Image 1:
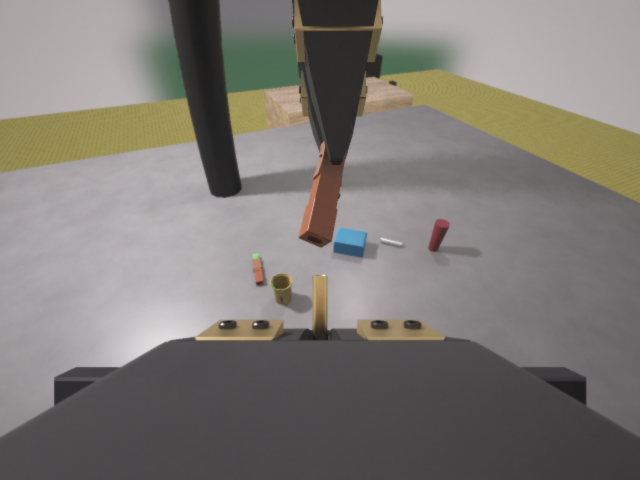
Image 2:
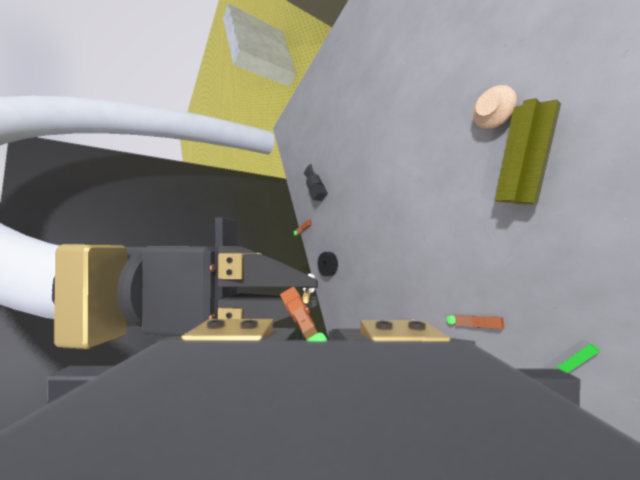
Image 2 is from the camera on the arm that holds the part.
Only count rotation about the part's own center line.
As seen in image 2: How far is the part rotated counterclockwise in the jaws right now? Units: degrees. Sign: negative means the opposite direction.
27

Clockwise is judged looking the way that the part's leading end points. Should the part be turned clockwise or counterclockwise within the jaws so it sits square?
clockwise

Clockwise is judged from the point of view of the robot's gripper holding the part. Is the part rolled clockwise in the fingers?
no
